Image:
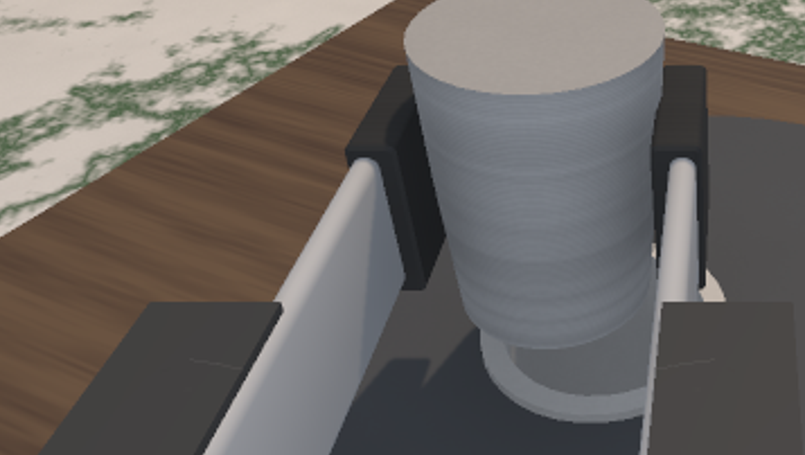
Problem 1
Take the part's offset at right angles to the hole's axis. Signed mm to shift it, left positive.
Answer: -6.8 mm
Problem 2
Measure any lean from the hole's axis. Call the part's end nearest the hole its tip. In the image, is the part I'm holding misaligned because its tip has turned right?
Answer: No
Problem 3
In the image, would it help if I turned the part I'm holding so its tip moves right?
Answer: Yes
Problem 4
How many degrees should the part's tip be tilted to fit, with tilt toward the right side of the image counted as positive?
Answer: 2°
